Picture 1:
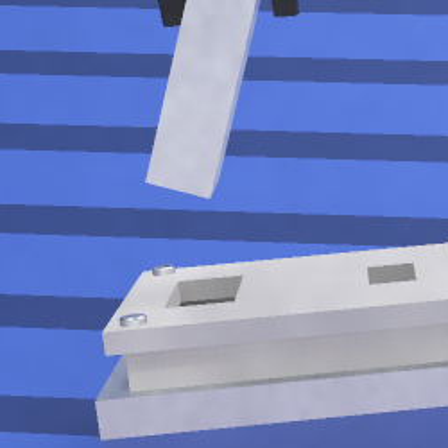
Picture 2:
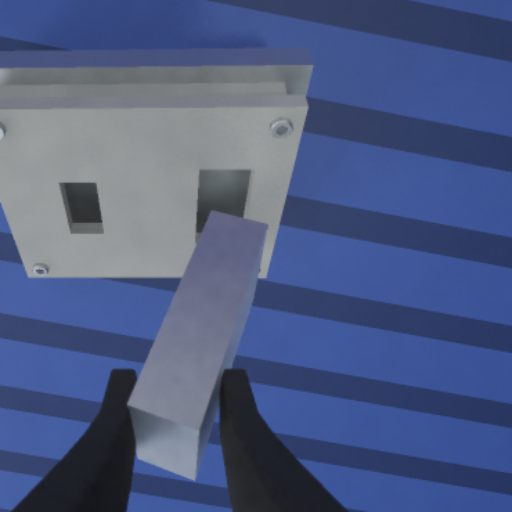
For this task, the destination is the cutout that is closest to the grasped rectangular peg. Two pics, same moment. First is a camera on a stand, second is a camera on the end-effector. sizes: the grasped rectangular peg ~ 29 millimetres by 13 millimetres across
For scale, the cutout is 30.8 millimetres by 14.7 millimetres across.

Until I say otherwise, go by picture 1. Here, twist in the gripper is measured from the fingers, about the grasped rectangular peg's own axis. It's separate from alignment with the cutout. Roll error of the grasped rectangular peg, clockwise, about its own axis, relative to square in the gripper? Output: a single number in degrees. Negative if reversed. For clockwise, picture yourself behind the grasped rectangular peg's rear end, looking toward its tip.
0
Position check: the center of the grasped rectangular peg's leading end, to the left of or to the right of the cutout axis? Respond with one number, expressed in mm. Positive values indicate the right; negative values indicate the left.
-1.6
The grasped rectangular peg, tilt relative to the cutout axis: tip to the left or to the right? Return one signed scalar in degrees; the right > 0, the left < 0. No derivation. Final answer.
-20
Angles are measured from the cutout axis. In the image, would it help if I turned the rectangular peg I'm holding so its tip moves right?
Yes
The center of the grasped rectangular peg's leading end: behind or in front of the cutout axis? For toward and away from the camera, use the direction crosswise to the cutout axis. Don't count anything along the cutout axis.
in front
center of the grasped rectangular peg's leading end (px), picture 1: x=183, y=181
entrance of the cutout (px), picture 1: x=205, y=291
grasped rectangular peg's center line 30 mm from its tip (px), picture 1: x=216, y=38
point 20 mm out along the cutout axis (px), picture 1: x=193, y=199
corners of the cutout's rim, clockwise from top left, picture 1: x=178, y=281, x=243, y=275, x=234, y=301, x=163, y=308
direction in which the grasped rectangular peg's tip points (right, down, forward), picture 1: [-0.26, 0.94, 0.23]
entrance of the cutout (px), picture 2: x=222, y=209
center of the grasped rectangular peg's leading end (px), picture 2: x=234, y=257
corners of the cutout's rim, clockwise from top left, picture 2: x=199, y=169, x=254, y=169, x=242, y=243, x=194, y=243
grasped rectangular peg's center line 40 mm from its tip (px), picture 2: x=179, y=406
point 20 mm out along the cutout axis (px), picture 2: x=227, y=264
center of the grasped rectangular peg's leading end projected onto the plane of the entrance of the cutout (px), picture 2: x=227, y=185
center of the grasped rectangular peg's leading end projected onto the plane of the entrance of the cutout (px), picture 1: x=198, y=299
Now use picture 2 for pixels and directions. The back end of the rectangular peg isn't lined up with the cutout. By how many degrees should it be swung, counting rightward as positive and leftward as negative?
+20°
